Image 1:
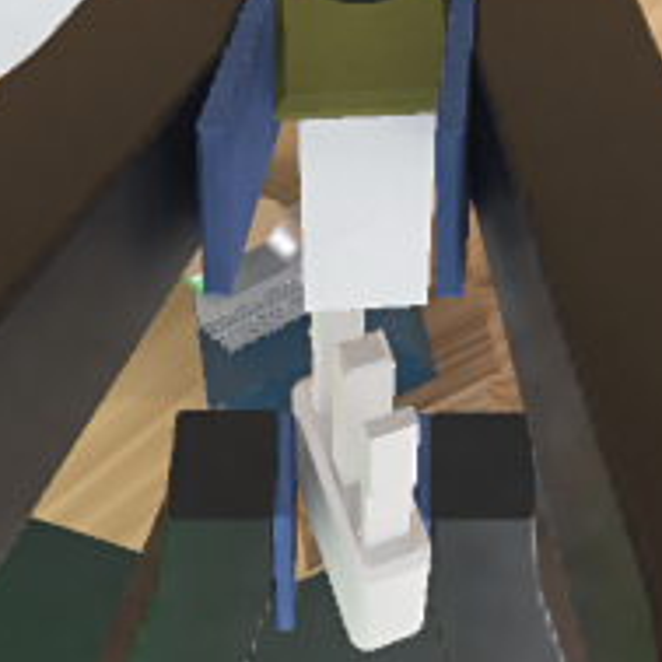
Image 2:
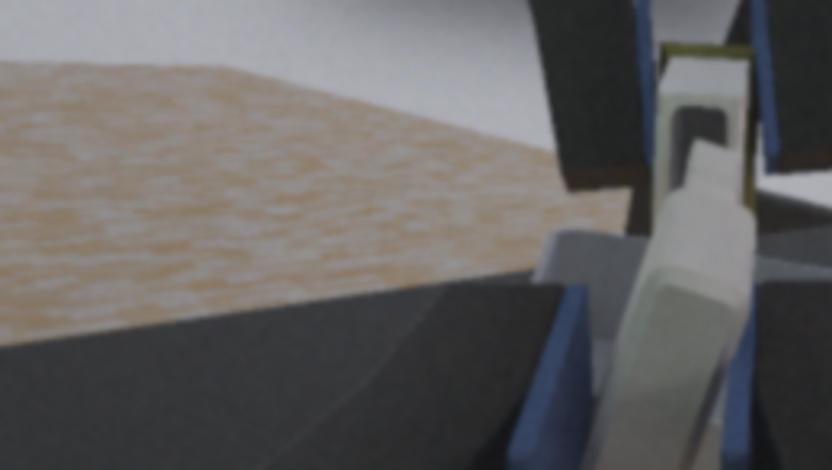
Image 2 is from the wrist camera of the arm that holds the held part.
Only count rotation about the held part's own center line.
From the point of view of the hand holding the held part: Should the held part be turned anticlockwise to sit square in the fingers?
Yes
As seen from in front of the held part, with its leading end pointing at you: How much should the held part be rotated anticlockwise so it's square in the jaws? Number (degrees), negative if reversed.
-21
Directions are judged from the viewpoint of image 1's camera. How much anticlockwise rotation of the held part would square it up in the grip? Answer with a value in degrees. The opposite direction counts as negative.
-21
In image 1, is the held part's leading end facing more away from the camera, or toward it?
Toward
